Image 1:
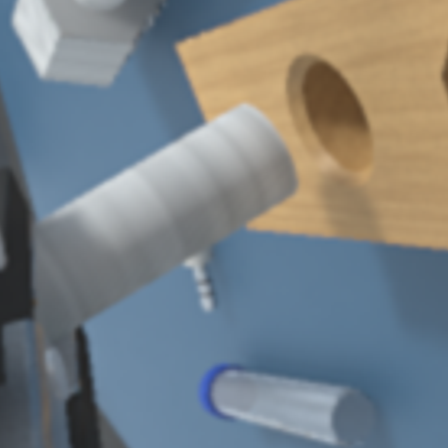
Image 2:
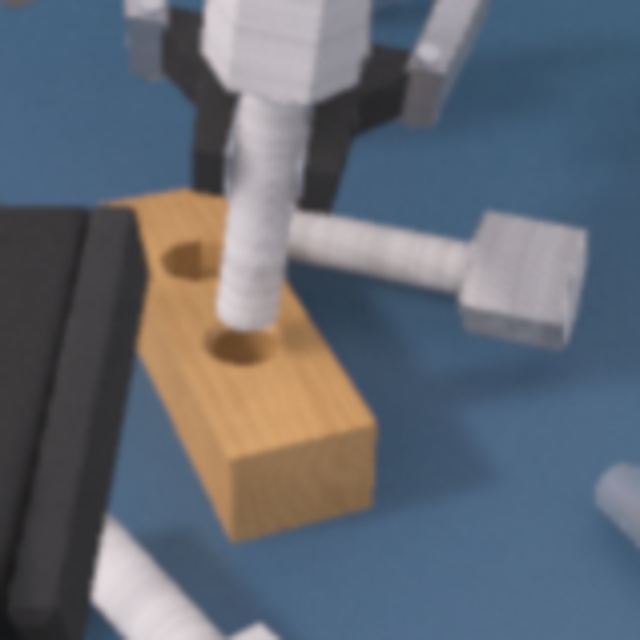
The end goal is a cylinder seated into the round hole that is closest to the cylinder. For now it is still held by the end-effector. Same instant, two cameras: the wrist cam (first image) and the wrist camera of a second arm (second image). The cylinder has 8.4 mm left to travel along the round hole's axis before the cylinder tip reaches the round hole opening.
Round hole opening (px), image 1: (328, 121)
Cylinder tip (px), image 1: (266, 150)
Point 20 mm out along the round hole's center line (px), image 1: (187, 186)
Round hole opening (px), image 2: (243, 341)
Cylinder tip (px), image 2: (247, 312)
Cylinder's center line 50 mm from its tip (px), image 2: (275, 97)
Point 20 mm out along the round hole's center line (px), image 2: (242, 261)
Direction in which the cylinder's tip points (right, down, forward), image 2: [-0.18, 0.79, 0.58]
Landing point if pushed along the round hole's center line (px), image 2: (248, 345)
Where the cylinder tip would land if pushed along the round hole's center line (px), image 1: (322, 124)
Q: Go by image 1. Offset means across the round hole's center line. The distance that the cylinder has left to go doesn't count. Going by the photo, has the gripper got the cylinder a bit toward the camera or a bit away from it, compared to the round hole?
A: A bit away from the camera, 1.7 mm.
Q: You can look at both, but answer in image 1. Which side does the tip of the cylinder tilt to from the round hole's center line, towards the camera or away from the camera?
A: Towards
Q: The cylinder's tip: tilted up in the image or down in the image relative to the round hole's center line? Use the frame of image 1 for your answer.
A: Up
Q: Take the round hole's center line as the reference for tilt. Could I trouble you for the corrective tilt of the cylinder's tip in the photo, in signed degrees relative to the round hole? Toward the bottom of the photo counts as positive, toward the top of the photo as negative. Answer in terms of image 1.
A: +6°
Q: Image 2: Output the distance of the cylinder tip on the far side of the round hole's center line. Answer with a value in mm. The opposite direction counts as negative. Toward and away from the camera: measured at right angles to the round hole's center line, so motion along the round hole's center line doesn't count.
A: -1.4
